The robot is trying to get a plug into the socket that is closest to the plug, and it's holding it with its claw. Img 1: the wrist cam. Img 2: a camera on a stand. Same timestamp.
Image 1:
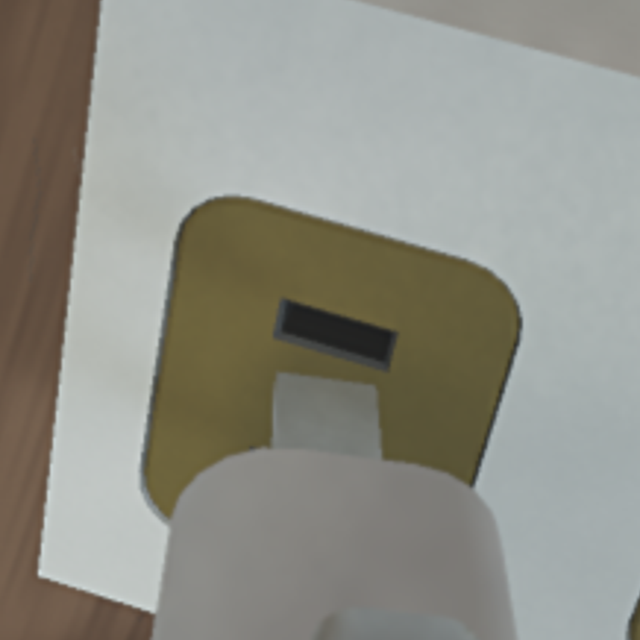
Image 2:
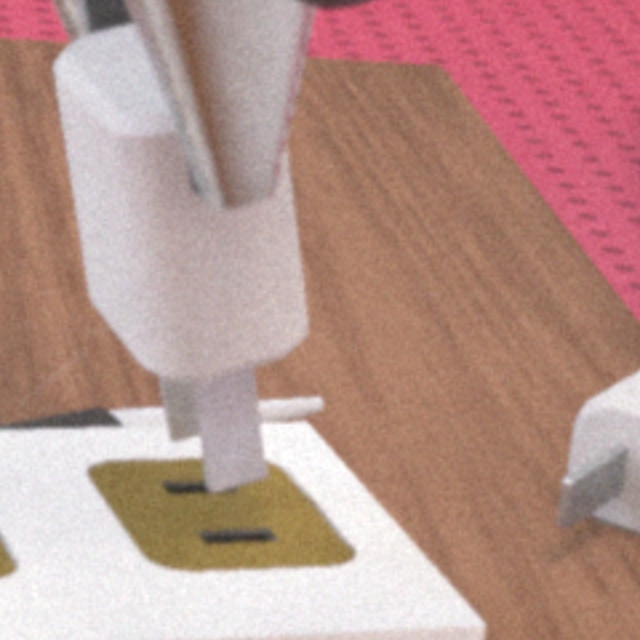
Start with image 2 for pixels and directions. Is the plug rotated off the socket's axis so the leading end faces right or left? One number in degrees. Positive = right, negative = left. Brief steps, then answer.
Leading end at (217, 459)
30 mm back along its center line: (181, 200)
If it were straight, that would be at (249, 188)
The difference has a component of 66.2 px left
At about 9.87 px/mm, that's 66.2 / 9.87 = 6.7 mm
Its back end leans asin(6.7 / 30) = 13° that way, so its leading end points right
Answer: 13

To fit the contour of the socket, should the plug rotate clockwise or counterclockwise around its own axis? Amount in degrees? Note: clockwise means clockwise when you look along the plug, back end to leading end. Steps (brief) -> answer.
Across its leading end, its midline runs from (189, 467) to (245, 451)
Matched to the socket, that would run from (189, 466) to (245, 451)
So it's rolled about 1° counterclockwise
Answer: clockwise, 1°

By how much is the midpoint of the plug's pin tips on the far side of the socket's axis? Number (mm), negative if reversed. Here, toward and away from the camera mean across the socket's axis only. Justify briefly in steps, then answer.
Image 2: leading end at (217, 459), socket at (218, 511)
Image 1: leading end at (307, 464), socket at (317, 410)
Let g be the gap along the axis, d the offset away from image 2's camera, and s the offset to the right in image 2
s ≈ -0.8 mm
In image 2 it looks 5.4 mm out along the axis: 0.92 g + 0.4 d = 5.4
In image 1 it looks 3.5 mm out along the axis: 0.6 g + 0.78 d - 0.17 s = 3.5
Solving: g = 6.0 mm, d = -0.3 mm
Answer: -0.3

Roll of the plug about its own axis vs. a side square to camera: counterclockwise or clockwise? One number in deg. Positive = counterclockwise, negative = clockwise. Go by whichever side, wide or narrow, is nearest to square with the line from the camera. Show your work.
Across its leading end, its midline runs from (189, 467) to (245, 451)
Square to the camera, that would run from (187, 463) to (247, 455)
So it's rolled about 15° counterclockwise
Answer: 15

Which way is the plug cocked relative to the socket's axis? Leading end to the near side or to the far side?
far side
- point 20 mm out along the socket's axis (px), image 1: (234, 598)
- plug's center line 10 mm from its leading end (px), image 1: (308, 565)
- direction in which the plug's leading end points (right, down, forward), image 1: [0.00, -0.55, 0.83]
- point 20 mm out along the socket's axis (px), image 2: (239, 335)
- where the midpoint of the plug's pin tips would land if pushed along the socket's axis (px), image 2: (211, 511)
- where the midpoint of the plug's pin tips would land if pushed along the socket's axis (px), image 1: (329, 413)
